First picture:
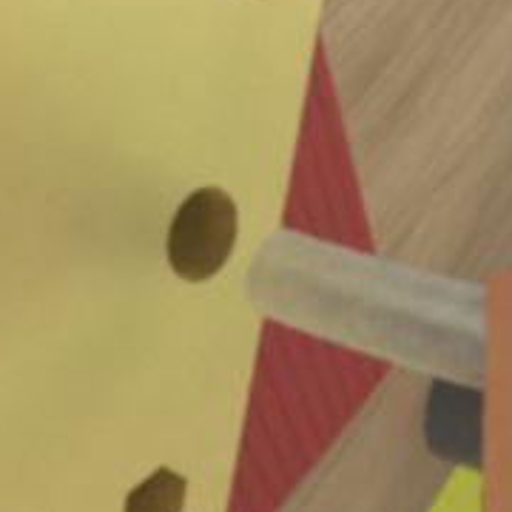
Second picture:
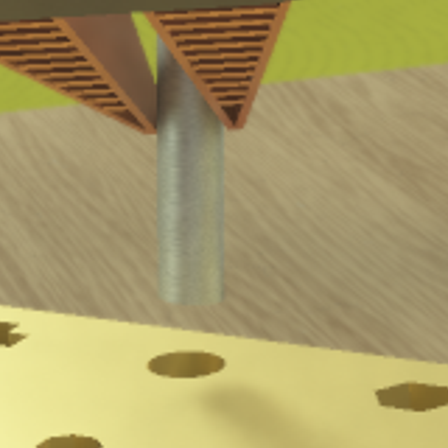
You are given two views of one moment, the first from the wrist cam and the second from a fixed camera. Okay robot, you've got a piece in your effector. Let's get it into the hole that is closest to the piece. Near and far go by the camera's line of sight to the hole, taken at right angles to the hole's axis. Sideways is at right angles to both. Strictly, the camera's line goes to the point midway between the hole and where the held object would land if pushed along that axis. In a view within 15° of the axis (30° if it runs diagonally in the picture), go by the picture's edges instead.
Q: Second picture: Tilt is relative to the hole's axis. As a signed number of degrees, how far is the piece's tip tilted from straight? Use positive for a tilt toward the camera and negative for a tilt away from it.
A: +3°
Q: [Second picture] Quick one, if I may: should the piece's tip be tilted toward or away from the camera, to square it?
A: Away
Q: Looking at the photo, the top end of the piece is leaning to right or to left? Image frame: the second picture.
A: right
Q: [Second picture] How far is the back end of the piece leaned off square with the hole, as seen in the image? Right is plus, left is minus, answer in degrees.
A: 4°
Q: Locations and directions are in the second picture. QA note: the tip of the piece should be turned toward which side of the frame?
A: Right
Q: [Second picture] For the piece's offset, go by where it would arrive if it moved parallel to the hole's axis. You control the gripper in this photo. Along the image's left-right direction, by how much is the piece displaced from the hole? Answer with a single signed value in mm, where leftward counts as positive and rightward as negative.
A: -1.8 mm
